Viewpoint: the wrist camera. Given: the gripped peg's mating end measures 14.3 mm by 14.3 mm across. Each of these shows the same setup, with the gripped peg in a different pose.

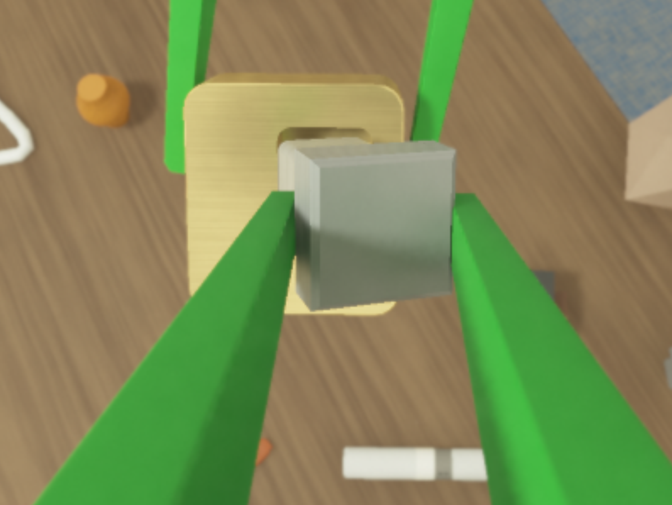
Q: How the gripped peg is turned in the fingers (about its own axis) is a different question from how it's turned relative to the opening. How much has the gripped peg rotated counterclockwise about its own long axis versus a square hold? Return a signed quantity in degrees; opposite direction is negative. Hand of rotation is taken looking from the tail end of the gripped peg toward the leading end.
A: 0
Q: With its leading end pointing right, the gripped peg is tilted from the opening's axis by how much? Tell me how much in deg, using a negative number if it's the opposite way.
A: -20
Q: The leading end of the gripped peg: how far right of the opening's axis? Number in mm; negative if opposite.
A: -0.1
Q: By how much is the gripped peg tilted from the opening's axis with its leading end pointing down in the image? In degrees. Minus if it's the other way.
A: 0
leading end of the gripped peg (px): (321, 182)
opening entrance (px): (324, 174)
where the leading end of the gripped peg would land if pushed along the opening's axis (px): (324, 174)
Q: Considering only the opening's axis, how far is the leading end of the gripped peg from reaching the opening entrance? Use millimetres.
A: Hard to tell when looking along the axis: about 4 to 19 mm. A side view would settle it.

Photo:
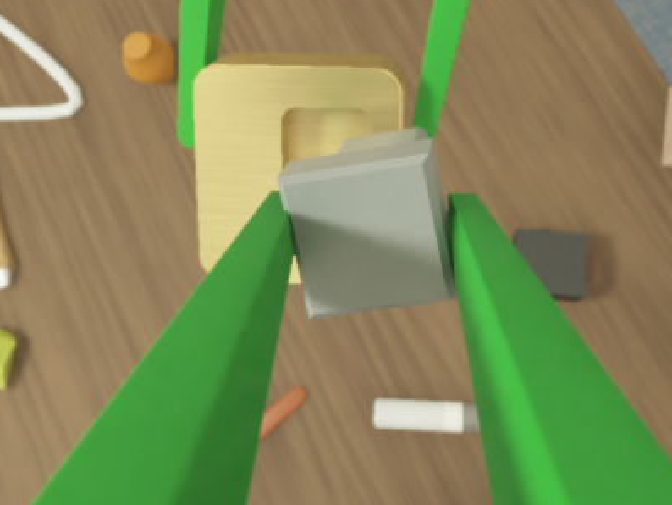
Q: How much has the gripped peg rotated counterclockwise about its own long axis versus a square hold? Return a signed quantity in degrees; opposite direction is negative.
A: 12
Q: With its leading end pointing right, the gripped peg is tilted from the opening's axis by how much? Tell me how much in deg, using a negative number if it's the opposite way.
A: 3
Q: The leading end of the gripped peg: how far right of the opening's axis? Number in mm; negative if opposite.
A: 11.5
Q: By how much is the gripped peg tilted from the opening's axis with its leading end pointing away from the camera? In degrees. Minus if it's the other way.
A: -2
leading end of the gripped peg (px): (390, 175)
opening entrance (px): (326, 153)
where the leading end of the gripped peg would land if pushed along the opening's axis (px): (394, 157)
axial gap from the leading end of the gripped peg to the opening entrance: 11.2 mm
